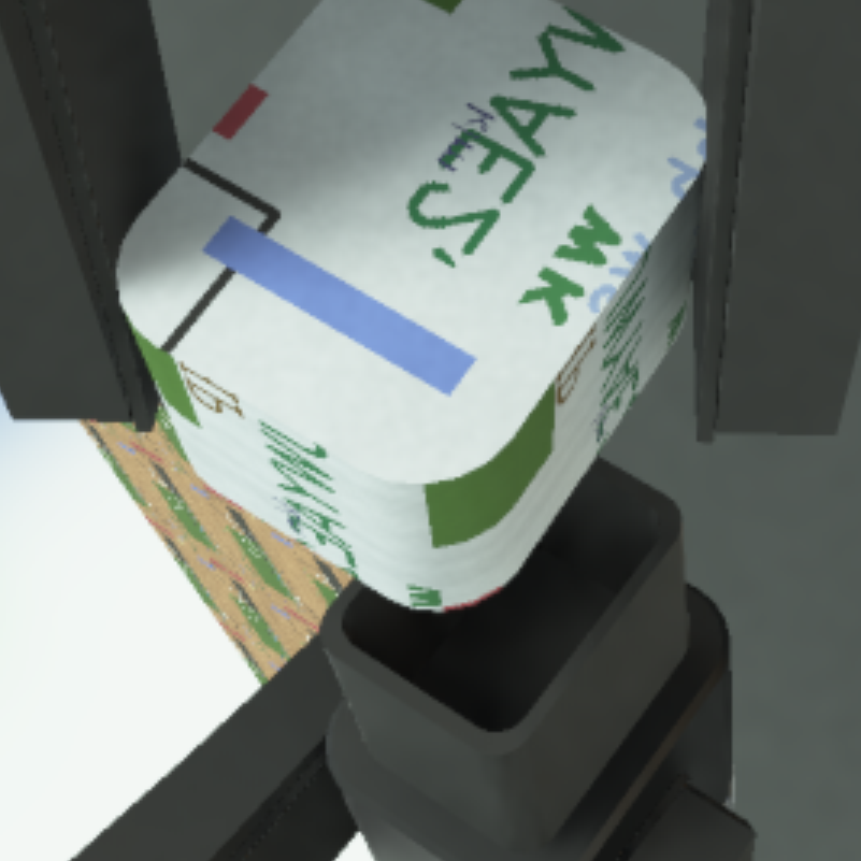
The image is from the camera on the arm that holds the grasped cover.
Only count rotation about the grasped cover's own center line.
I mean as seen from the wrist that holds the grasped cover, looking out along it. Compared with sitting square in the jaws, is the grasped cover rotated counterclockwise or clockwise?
clockwise
